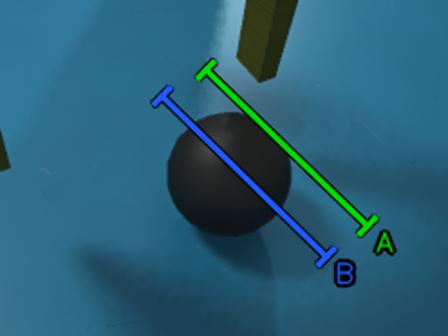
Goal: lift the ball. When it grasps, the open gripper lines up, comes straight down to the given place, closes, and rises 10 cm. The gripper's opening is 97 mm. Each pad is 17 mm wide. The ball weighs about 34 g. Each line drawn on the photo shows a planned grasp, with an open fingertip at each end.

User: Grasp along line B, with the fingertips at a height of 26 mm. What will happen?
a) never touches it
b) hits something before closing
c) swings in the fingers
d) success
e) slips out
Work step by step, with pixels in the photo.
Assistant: Open fingertips: [162, 96] and [326, 256]
Way in: clear.
The fingers overlap it by 22 mm from their tips.
Width at the pads: 47 mm
Once gripped, the pads press on it about 10° from head-on.
Weight: about 34 g
Center of mass: [228, 174], 3 mm horizontally from the middle of where it's gripped
The pads can hold that.
Answer: d
